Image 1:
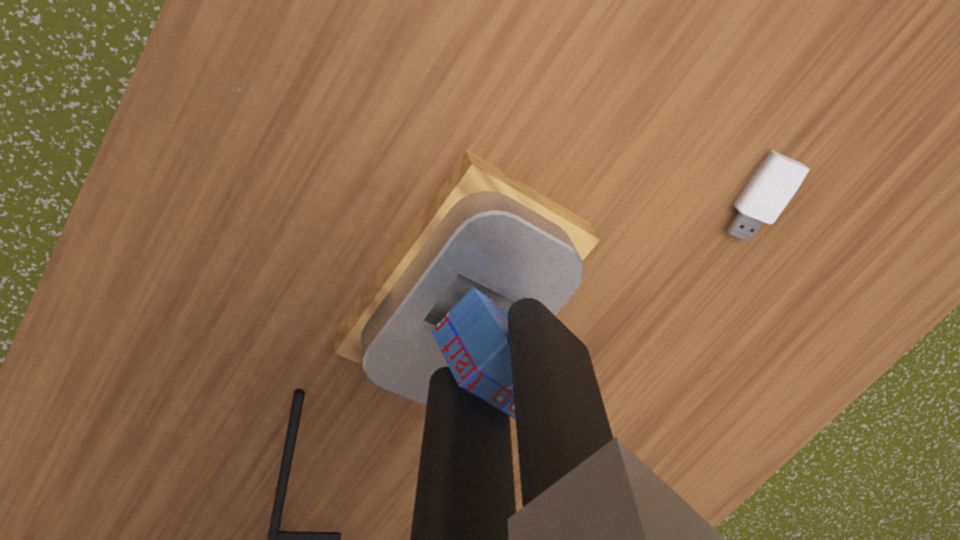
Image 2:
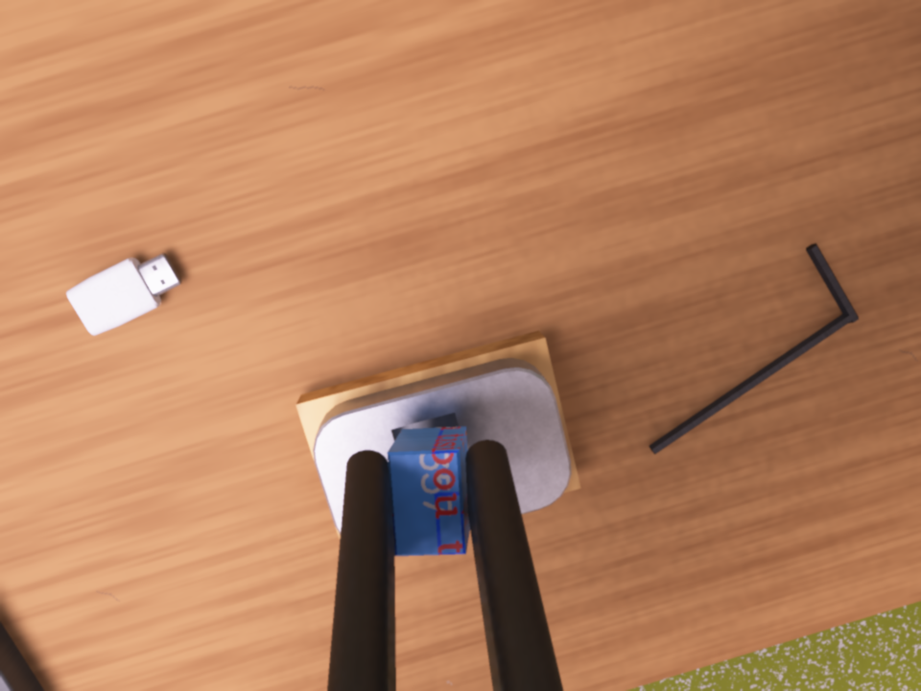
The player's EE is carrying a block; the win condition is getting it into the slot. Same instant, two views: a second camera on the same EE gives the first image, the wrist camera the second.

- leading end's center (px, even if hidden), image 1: [481, 328]
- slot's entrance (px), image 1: [478, 315]
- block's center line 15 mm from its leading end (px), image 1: [504, 367]
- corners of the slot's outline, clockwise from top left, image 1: [459, 273], [532, 310], [496, 353], [423, 320]
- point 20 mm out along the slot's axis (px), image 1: [494, 369]
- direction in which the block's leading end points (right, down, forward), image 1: [-0.35, -0.50, 0.79]
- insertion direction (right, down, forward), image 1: [-0.18, -0.54, 0.82]
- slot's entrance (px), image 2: [435, 465]
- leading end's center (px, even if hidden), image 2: [437, 473]
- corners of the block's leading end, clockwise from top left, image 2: [405, 431], [463, 428], [469, 515], [411, 517]
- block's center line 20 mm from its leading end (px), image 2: [427, 502]
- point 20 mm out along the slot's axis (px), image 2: [439, 500]
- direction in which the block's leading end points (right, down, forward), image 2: [0.07, -0.12, 0.99]
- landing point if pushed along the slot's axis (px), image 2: [436, 465]
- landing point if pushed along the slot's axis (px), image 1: [477, 315]

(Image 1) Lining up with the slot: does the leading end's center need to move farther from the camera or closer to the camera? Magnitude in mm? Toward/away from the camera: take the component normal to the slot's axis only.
0 mm

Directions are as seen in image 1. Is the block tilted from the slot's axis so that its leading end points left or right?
left

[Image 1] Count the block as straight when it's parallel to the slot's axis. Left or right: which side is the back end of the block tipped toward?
Right

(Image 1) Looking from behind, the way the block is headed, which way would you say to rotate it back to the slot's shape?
Counterclockwise.

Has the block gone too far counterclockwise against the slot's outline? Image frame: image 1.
No

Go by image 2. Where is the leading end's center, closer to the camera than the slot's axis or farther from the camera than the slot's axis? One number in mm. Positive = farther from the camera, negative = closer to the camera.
0
